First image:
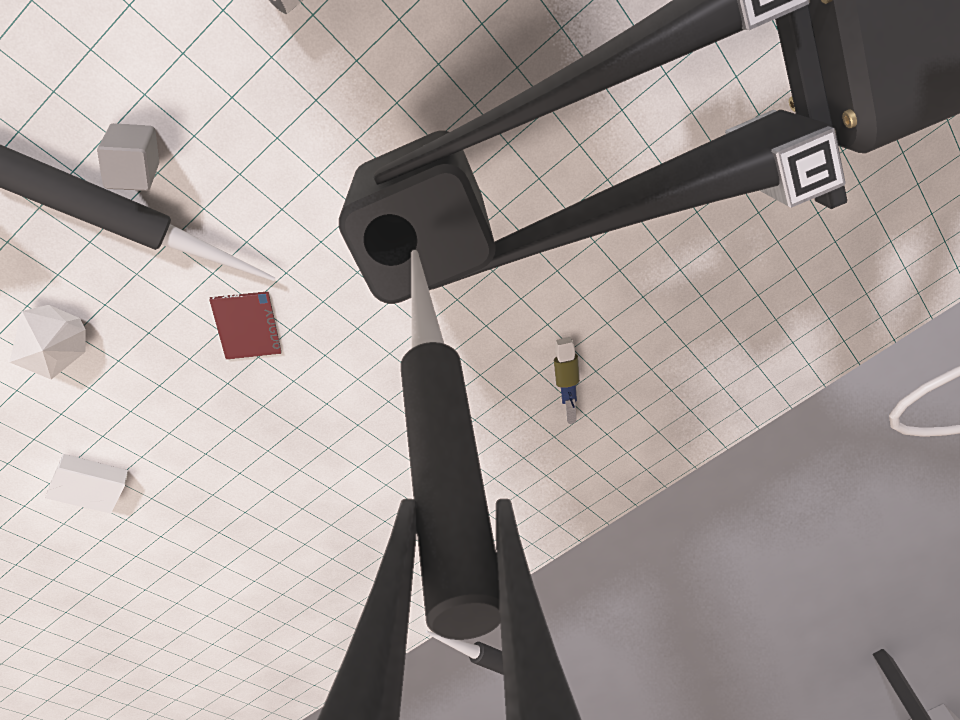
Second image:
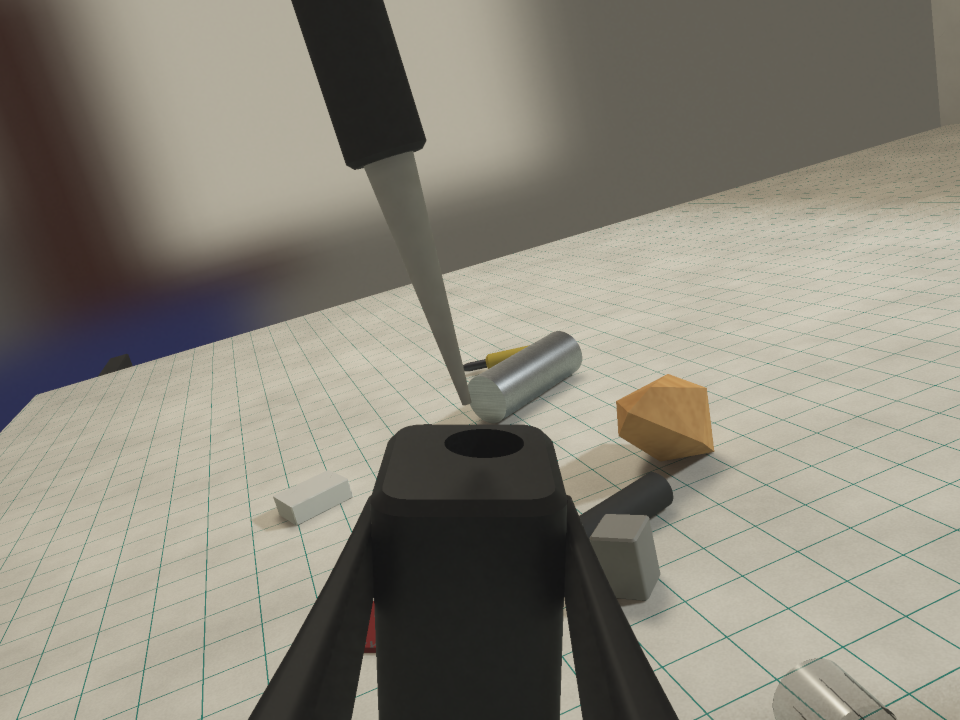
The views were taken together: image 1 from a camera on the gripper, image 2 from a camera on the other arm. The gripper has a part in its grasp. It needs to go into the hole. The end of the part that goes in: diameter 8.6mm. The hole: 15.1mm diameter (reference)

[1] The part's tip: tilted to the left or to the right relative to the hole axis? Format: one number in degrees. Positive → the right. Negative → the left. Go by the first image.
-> -7
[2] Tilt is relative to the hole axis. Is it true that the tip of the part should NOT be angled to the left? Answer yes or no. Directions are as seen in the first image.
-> yes
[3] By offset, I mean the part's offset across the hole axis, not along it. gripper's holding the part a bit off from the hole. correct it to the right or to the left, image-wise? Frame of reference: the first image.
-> to the left
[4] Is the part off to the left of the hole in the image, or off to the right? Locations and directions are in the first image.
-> It's off to the right.
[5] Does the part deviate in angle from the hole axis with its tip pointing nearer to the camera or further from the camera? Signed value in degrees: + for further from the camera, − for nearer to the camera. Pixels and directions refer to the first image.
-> -16
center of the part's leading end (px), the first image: (414, 252)
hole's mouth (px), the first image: (390, 240)
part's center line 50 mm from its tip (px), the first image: (432, 379)
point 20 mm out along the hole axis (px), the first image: (387, 263)
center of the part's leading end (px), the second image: (467, 403)
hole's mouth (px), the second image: (484, 442)
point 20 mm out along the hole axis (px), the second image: (484, 339)
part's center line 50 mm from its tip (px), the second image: (377, 123)
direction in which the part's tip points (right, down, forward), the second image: [0.29, 0.93, 0.22]
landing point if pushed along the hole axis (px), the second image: (467, 455)
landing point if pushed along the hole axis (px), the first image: (415, 241)
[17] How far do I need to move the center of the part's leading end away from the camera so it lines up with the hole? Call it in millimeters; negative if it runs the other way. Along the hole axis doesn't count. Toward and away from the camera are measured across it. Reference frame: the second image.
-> 6
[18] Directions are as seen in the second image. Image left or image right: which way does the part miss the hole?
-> Image left
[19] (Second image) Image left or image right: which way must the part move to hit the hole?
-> Image right
